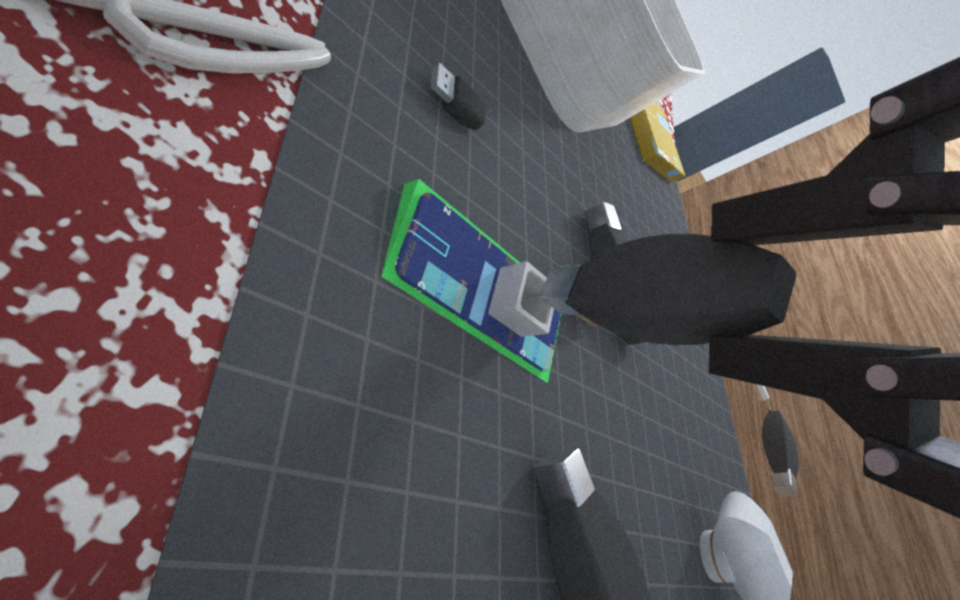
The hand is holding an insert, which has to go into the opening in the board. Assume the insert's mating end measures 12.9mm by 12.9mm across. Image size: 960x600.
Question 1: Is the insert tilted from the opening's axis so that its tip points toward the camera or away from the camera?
away

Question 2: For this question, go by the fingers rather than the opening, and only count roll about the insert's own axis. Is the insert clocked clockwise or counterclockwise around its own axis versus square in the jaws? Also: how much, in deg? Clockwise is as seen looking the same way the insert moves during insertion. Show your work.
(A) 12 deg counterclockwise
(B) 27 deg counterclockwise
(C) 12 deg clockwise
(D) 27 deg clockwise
Across its tip, its midline runs from x=550, y=306 to x=563, y=275
Square in the fingers, that would run from x=556, y=308 to x=557, y=273
So it's rolled about 27° clockwise
So: D

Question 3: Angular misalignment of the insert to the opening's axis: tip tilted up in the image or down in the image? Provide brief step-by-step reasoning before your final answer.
Tip at x=556, y=290
50 mm back along its center line: x=681, y=289
If it were straight, that would be at x=699, y=263
The difference has a component of 21.9 px down in the image
At about 3.61 px/mm, that's 21.9 / 3.61 = 6.1 mm
Its tail end leans asin(6.1 / 50) = 7° that way, so its tip points up in the image
So: up

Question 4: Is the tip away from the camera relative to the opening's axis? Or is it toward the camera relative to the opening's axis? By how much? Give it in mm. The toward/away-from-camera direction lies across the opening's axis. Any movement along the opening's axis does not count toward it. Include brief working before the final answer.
Tip at x=556, y=290, opening at x=537, y=297
Gap along the axis ≈ 5.0 mm
Pushed straight in, it lands at x=545, y=292
Its miss has a component of 8.3 px away from the camera
Scale that way ≈ 1.7 px/mm
Offset = 8.3 / 1.7 = 4.9 mm
So: away, 4.9 mm

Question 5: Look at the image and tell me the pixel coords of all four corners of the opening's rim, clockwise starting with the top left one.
x=529, y=269, x=553, y=289, x=546, y=325, x=520, y=306

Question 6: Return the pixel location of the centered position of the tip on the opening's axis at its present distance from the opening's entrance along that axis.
x=549, y=295
